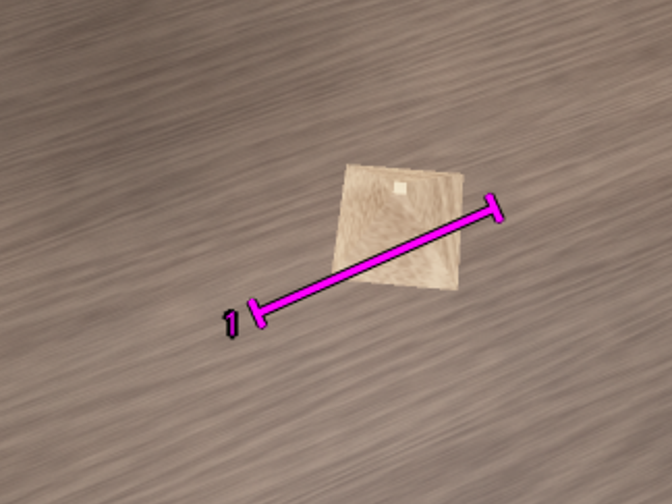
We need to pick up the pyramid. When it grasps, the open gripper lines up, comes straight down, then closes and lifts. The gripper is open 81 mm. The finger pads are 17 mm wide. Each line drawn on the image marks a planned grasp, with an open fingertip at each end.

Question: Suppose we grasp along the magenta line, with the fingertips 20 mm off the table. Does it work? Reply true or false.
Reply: false
